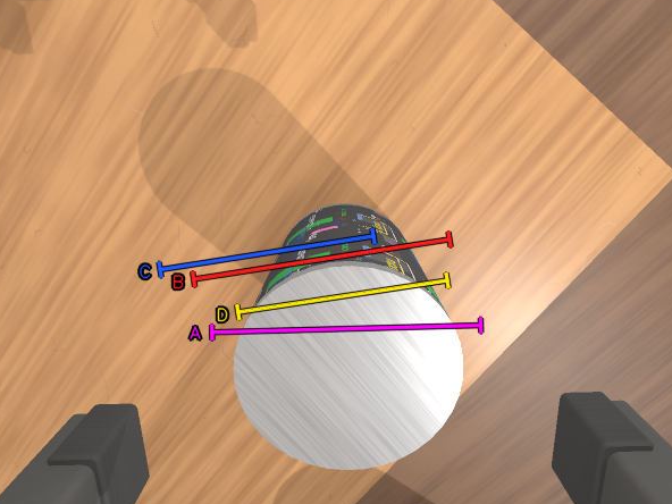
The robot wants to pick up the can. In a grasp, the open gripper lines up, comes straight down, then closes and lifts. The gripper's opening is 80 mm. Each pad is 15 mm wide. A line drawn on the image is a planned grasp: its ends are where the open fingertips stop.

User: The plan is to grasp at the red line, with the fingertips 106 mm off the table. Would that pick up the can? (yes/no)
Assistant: no
